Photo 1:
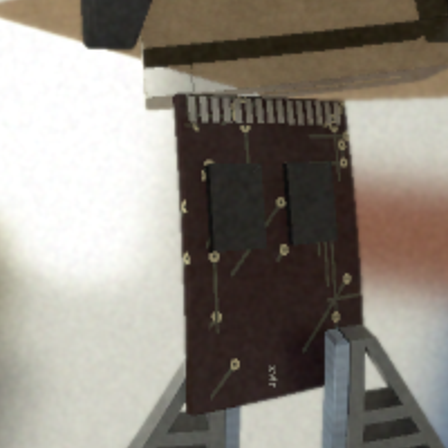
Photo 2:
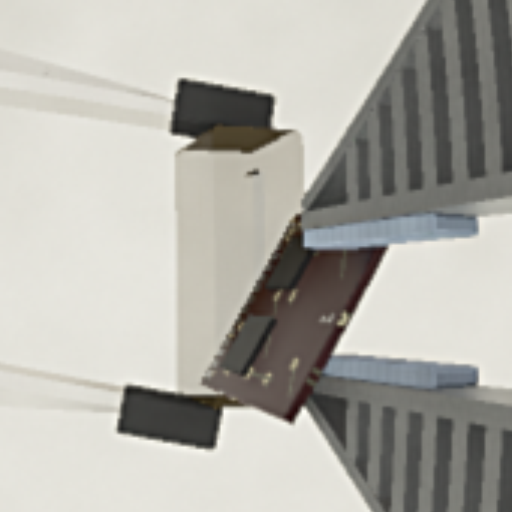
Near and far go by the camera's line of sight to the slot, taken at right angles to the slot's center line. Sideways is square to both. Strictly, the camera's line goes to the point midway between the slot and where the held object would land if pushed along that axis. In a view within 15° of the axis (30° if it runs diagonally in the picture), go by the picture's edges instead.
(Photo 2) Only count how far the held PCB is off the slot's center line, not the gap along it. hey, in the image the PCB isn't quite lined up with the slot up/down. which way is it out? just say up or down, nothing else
down

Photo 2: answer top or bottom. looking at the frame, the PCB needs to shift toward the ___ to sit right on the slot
top

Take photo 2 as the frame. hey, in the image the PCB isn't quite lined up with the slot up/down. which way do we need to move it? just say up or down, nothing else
up

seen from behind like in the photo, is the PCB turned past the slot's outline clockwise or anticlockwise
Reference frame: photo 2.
clockwise

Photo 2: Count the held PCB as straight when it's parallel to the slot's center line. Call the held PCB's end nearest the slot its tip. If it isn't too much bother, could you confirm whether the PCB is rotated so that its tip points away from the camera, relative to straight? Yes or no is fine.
Yes

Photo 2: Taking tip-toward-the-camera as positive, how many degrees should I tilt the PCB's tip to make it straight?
4 degrees

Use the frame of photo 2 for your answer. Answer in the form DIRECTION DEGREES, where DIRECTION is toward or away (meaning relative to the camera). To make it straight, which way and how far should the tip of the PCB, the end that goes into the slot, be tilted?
toward 4

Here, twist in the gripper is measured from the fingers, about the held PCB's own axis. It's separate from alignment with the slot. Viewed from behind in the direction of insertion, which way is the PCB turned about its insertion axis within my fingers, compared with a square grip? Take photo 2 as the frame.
Clockwise

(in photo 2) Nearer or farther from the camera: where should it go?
farther

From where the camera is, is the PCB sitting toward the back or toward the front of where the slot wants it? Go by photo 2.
front

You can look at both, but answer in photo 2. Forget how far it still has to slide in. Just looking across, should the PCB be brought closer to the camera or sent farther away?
farther away
